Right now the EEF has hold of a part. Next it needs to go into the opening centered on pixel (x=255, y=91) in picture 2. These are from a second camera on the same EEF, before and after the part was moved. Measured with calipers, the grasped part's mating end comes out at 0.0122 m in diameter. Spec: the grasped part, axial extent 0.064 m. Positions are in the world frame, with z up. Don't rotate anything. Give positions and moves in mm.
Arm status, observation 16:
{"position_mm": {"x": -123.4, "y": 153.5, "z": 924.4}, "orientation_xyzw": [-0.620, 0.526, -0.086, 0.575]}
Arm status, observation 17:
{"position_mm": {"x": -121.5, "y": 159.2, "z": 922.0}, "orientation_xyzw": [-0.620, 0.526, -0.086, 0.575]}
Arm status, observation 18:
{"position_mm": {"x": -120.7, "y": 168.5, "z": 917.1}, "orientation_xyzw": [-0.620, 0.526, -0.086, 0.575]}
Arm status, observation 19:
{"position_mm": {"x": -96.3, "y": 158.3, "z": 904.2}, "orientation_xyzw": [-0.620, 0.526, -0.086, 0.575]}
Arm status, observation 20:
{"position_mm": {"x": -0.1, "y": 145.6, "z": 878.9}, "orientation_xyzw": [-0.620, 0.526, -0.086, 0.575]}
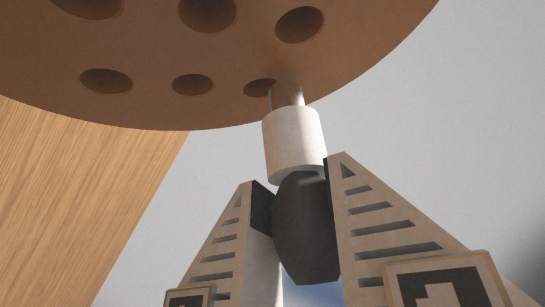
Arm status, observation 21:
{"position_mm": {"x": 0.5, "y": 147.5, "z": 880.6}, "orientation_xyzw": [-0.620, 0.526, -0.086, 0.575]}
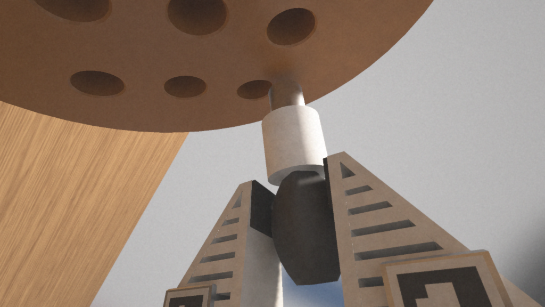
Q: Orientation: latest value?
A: [-0.620, 0.526, -0.086, 0.575]
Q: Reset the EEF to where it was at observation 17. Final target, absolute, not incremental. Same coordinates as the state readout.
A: {"x": -121.5, "y": 159.2, "z": 922.0}
